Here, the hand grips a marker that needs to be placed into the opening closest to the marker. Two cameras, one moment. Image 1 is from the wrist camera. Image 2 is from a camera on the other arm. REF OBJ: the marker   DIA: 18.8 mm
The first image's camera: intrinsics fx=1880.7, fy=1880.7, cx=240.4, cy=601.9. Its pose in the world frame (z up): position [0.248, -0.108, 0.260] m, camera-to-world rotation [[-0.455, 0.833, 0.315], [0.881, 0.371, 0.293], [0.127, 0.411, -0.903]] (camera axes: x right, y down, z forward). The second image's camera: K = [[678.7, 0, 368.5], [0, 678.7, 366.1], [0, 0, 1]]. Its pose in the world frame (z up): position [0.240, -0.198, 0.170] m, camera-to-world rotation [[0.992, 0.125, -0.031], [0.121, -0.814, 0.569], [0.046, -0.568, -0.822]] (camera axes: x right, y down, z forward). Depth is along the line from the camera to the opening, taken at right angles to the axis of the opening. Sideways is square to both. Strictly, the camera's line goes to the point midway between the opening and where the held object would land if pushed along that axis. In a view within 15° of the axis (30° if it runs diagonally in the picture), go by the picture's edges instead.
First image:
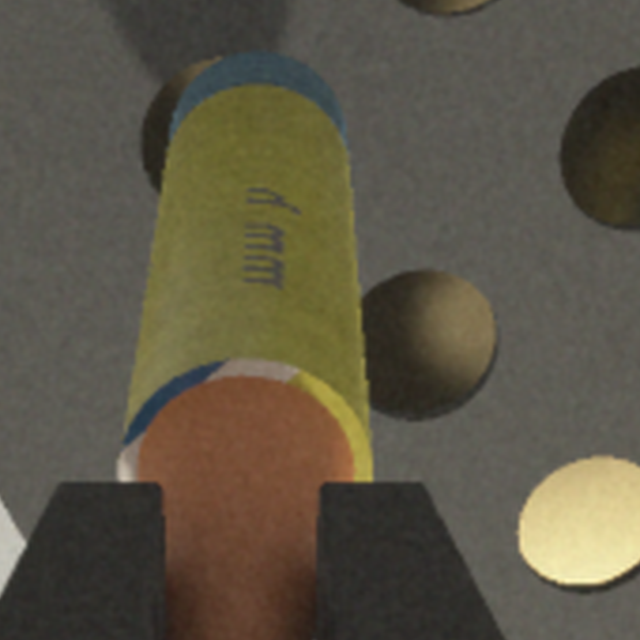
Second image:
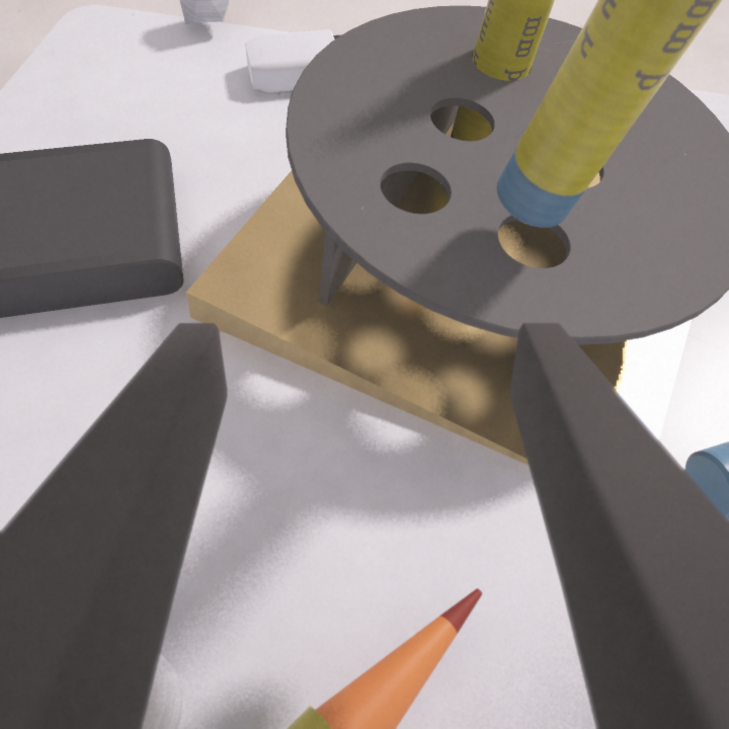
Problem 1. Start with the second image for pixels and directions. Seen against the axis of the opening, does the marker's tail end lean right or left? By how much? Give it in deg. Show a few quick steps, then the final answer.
Leading end at x=531, y=200
30 mm back along its center line: x=594, y=100
If it were straight, that would be at x=578, y=93
The difference has a component of 17.6 px right
At about 4.87 px/mm, that's 17.6 / 4.87 = 3.6 mm
Its tail end leans asin(3.6 / 30) = 7° that way, so its leading end points left
Final answer: 7 deg right

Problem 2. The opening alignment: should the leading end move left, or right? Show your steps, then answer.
Leading end at x=531, y=200, opening at x=534, y=239
Gap along the axis ≈ 12.0 mm
Pushed straight in, it lands at x=515, y=234
Its miss has a component of 19.1 px left
Scale that way ≈ 3.89 px/mm
Offset = 19.1 / 3.89 = 4.9 mm
Final answer: Right
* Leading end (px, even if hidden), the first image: x=258, y=135
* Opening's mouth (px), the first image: x=225, y=144
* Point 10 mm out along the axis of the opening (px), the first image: x=230, y=168
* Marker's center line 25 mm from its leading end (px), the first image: x=255, y=223
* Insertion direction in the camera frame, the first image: [-0.06, -0.47, 0.88]
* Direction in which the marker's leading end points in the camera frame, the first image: [0.02, -0.54, 0.84]
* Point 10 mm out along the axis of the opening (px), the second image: x=547, y=211
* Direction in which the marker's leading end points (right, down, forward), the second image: [-0.23, 0.48, 0.85]
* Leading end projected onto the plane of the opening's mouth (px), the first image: x=251, y=109
